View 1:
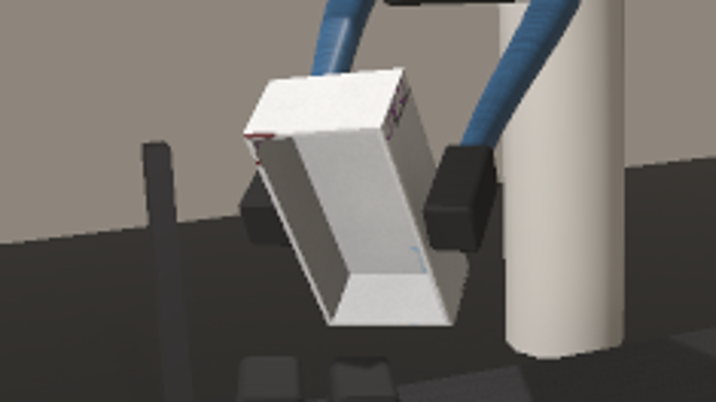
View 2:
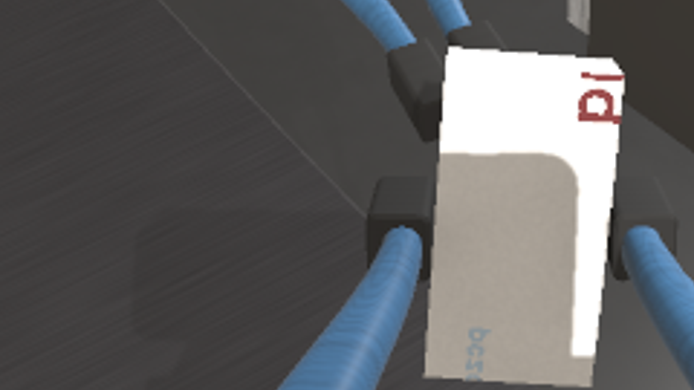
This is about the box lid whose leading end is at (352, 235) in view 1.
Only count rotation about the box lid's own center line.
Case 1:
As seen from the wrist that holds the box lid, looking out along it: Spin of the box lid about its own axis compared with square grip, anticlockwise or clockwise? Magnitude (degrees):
clockwise, 4 deg
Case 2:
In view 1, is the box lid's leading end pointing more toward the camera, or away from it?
toward
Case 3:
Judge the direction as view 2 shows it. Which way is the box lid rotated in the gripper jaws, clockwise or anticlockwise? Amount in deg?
clockwise, 4 deg
